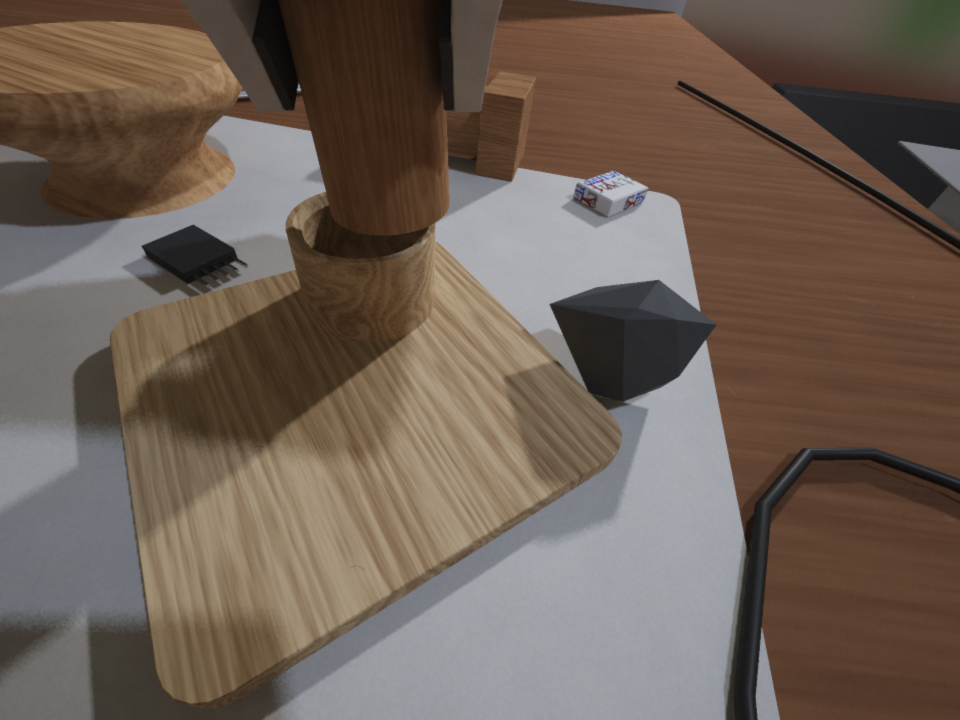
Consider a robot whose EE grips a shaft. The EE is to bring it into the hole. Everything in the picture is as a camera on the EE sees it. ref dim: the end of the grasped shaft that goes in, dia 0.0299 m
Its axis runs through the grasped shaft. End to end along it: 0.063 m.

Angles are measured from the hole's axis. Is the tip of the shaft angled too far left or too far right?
Too far right
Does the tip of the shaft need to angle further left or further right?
Further left
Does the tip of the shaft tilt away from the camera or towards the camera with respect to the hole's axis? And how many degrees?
towards, 1°
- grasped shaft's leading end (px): (390, 204)
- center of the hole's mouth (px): (362, 220)
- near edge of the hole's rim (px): (363, 253)
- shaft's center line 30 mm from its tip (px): (371, 65)
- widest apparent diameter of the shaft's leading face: 118 px
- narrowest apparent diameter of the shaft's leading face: 56 px
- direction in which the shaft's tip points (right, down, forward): [0.00, 0.68, 0.73]
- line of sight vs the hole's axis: 61°
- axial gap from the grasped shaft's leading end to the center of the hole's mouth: 4.6 mm
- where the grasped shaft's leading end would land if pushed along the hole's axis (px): (391, 221)
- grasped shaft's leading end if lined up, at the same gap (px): (360, 203)
